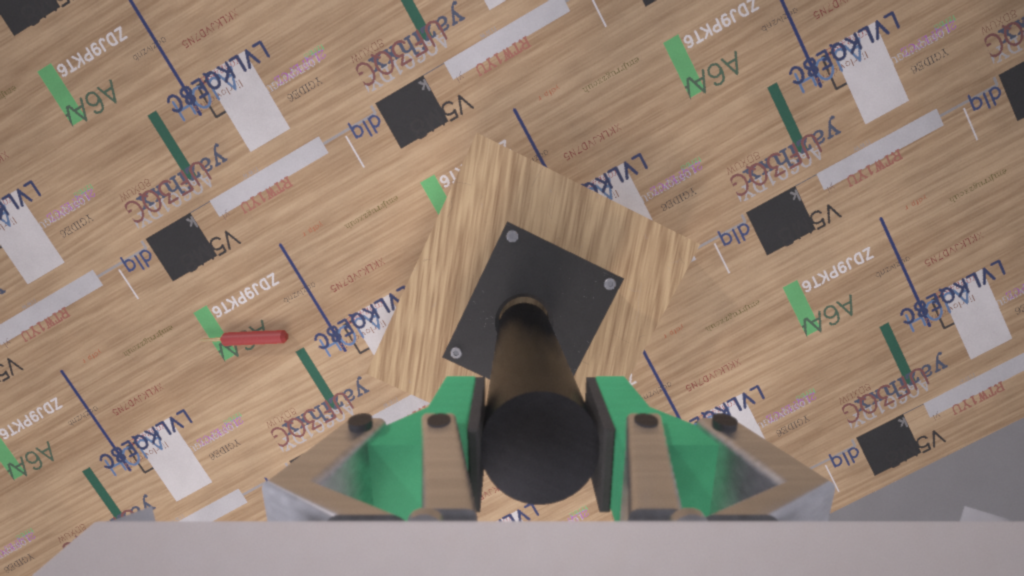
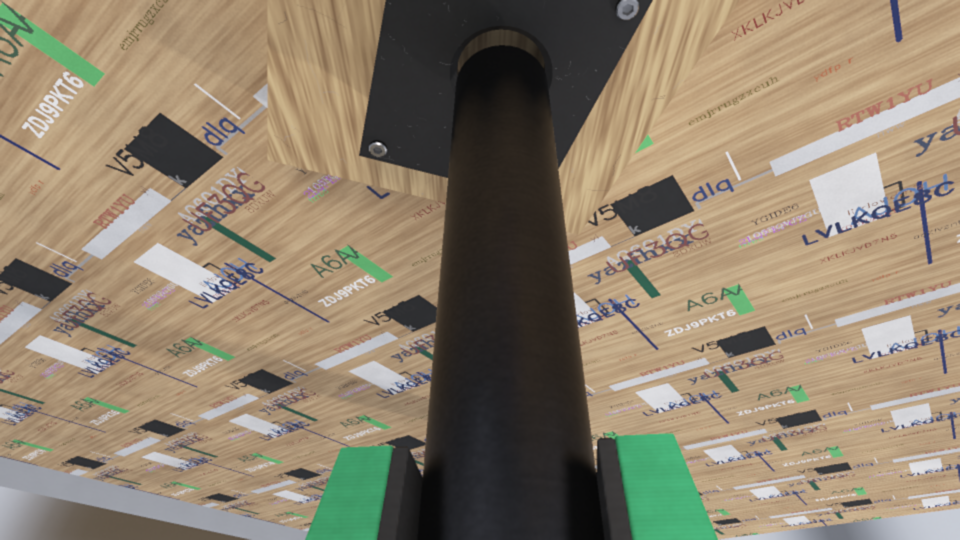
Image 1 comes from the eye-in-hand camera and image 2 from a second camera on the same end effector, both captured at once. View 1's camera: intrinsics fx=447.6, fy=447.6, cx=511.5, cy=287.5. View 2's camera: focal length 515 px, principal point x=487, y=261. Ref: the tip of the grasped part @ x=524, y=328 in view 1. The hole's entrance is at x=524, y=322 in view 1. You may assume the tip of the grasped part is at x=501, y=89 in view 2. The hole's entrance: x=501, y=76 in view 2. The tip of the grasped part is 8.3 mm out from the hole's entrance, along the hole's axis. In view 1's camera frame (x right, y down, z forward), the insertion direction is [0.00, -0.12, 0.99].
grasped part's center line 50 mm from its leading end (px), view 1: x=527, y=356
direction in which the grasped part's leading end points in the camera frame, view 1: [0.00, -0.12, 0.99]
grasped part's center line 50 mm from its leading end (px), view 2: x=504, y=221
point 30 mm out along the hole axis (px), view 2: x=502, y=142
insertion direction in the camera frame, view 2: [0.01, -0.77, 0.64]
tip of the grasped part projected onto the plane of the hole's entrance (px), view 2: x=501, y=72
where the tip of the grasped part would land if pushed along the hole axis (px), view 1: x=523, y=324

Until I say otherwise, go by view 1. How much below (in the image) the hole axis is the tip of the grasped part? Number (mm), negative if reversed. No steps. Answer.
1
